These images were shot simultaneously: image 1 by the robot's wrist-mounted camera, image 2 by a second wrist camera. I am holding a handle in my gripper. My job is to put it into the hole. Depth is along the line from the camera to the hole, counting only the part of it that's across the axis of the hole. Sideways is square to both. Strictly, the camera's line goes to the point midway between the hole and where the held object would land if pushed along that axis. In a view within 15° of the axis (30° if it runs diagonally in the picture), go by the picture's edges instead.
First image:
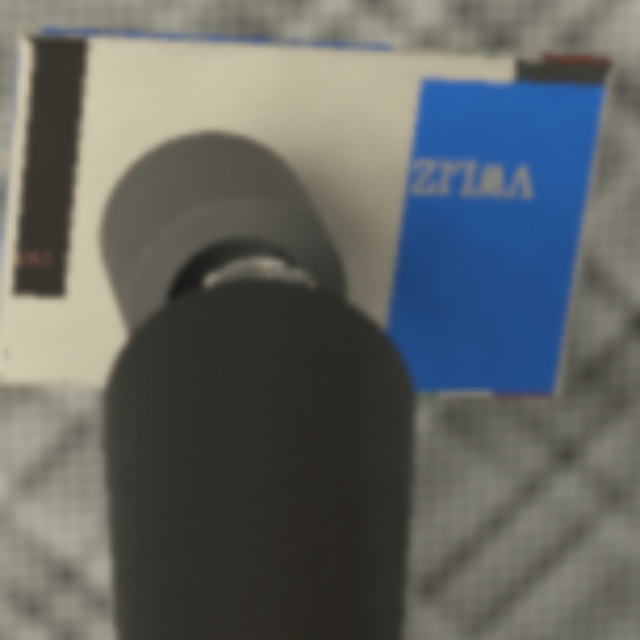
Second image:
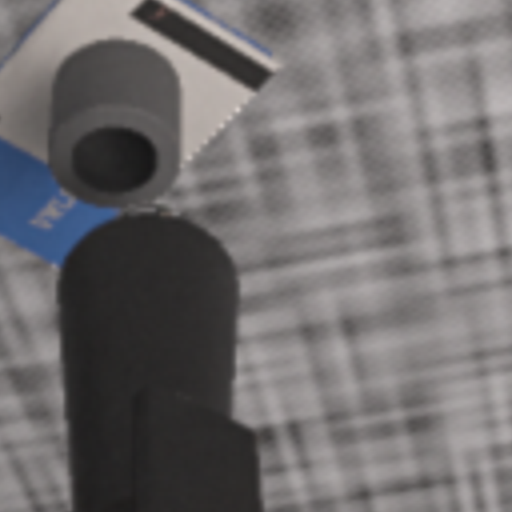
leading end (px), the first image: (259, 315)
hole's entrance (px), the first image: (237, 306)
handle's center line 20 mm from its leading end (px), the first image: (259, 466)
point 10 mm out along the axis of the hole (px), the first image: (261, 361)
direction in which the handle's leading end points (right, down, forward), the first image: [0.00, -0.51, 0.86]
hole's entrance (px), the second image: (114, 160)
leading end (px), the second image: (147, 233)
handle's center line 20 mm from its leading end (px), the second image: (148, 321)
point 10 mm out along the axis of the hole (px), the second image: (113, 211)
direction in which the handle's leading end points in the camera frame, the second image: [0.00, -0.52, 0.86]
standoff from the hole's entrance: 12.0 mm
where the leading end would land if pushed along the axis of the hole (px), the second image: (147, 171)
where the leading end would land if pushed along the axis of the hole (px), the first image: (230, 251)

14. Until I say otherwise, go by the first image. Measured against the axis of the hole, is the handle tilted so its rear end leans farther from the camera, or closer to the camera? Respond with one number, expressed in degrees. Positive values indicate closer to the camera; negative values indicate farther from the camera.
-1

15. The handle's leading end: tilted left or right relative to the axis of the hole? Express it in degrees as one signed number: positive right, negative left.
+12

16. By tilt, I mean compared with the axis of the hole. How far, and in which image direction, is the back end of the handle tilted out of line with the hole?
12° to the left

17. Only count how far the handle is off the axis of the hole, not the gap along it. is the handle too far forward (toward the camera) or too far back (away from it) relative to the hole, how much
too far forward, 4.5 mm

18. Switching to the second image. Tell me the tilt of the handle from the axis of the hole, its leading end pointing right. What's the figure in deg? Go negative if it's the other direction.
0
